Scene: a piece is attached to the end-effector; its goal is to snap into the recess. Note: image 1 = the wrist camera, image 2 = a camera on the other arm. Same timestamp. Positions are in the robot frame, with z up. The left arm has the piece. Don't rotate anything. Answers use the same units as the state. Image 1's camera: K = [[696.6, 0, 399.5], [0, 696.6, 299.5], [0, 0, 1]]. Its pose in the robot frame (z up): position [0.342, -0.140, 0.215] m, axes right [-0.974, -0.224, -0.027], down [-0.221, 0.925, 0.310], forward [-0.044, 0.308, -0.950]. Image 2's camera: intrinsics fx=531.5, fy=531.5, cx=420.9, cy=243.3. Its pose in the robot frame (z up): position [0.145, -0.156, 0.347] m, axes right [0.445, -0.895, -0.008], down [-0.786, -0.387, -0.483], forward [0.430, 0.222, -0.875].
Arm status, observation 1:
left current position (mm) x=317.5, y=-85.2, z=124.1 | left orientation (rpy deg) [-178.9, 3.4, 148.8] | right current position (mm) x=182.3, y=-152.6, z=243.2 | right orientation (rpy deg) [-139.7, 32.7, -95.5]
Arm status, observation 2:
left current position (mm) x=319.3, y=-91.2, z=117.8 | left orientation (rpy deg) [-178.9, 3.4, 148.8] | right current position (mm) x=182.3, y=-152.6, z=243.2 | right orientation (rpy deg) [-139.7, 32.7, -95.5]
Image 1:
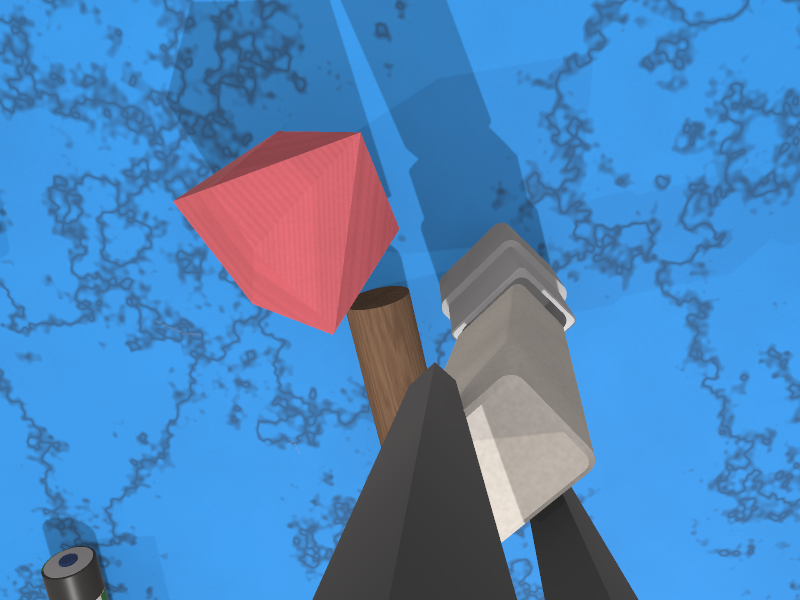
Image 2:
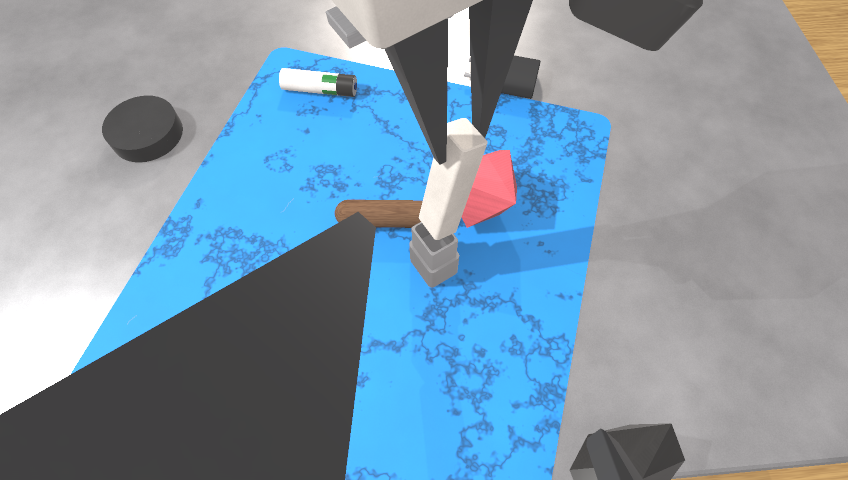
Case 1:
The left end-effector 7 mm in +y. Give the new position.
x=319.3, y=-84.2, z=117.8
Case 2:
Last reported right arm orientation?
[-139.7, 32.7, -95.5]
